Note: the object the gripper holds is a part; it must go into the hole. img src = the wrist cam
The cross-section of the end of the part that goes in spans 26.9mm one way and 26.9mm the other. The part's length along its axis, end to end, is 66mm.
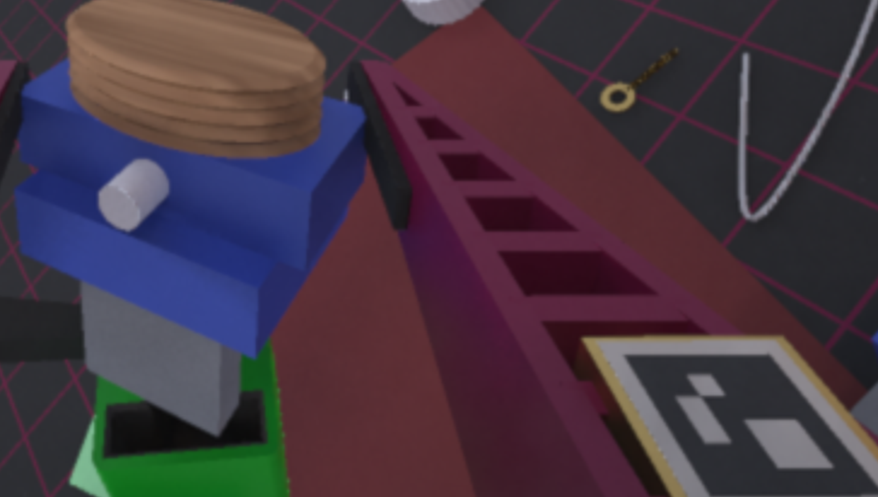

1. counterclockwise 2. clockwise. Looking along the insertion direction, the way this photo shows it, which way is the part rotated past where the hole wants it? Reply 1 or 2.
2
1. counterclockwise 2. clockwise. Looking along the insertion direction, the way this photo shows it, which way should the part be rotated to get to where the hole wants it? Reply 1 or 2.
1
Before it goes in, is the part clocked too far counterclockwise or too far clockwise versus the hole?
clockwise
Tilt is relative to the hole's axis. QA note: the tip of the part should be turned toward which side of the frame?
Right
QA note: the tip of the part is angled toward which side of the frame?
Left
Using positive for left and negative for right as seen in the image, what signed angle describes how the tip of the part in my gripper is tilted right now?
11.1°
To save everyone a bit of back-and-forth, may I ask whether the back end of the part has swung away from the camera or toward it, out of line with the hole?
Away
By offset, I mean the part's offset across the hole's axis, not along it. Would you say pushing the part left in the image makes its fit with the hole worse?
No
